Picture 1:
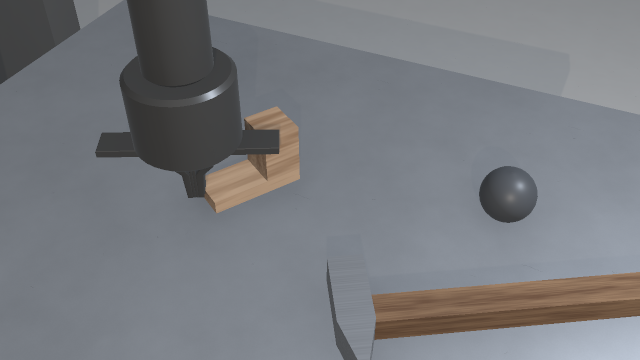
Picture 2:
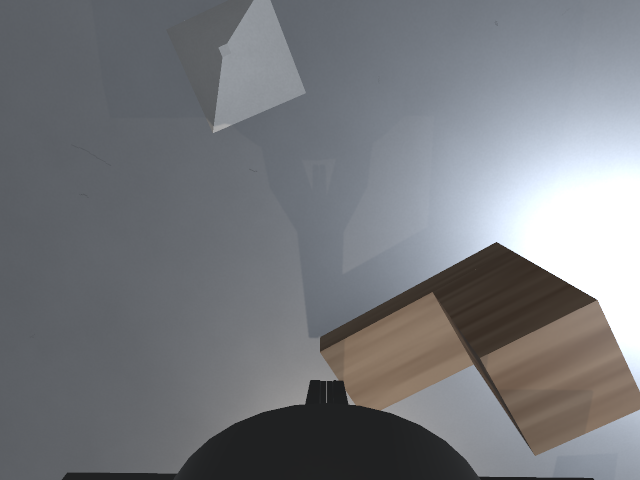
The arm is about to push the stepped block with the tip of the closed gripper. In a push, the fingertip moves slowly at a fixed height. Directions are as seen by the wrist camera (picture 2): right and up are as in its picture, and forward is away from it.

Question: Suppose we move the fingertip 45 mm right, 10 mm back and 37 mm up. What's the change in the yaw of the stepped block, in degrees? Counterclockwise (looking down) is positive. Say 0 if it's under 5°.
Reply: -23

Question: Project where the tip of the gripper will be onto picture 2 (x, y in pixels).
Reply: [456, 302]

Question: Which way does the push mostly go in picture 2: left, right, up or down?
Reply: right

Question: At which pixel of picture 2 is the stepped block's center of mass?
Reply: [478, 336]

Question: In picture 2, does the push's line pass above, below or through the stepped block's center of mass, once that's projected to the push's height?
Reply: Above it
